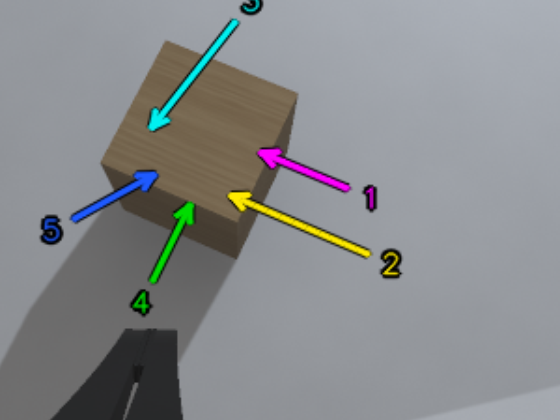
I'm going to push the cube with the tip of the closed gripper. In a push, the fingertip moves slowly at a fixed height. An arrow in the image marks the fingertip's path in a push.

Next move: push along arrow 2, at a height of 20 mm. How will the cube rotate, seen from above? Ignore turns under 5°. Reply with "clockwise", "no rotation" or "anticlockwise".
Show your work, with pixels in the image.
The push goes from (367, 253) to (231, 195).
In the image, it goes mostly left.
The center of mass is at (203, 156).
The push's line passes below the center of mass.
Pushing left, below the center of mass, turns it clockwise.
Answer: clockwise
